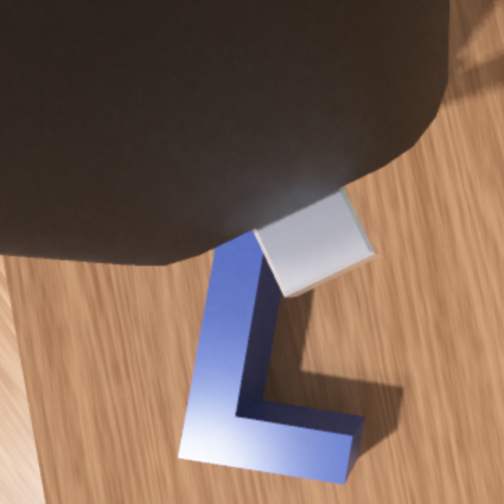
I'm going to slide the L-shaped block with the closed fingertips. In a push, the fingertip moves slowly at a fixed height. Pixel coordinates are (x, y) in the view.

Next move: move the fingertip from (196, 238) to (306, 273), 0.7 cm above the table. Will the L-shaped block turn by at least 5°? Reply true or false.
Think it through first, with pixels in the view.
In the view, it goes mostly right.
The center of mass is at (259, 356). Projected to the push's height, it's at (266, 354).
The push's line passes above the center of mass.
Pushing right, above the center of mass, turns it clockwise.
Answer: true
